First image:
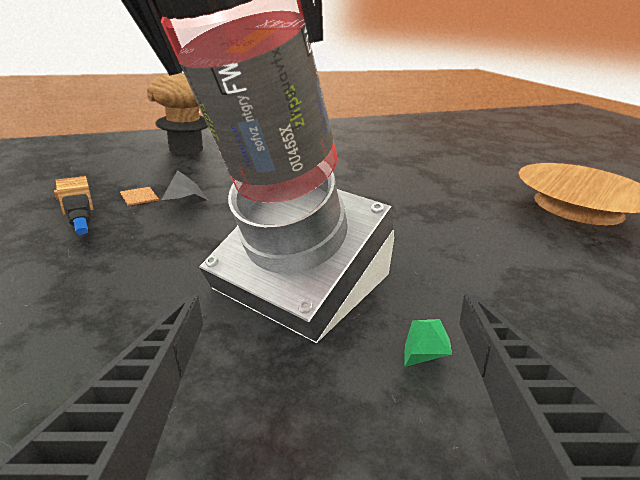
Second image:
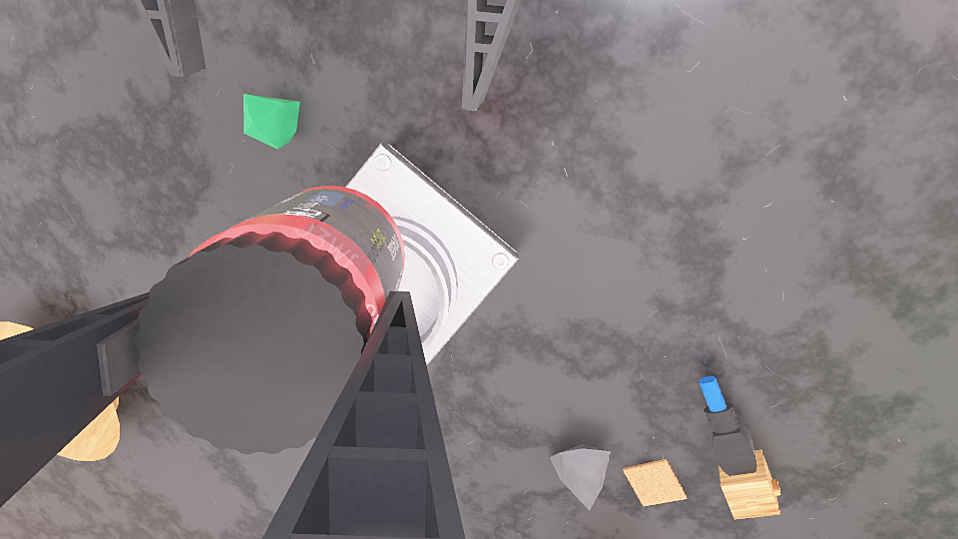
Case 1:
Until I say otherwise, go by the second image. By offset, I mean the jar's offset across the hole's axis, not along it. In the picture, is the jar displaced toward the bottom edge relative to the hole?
No
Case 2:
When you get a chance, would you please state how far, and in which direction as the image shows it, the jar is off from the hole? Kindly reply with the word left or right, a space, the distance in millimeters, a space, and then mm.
left 7.3 mm
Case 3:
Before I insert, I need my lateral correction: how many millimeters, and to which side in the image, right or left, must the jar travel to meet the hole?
7.3 mm, right
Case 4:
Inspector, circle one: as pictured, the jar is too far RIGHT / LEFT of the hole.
Left
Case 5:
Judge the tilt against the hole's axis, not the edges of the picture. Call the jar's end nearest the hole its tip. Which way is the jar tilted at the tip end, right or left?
Left
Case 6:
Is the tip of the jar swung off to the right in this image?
No.
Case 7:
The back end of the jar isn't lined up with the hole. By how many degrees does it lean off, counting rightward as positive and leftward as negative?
+2.4°
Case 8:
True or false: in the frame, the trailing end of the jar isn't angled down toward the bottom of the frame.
False
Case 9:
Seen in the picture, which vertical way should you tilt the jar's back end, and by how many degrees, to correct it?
Up, 5.0°
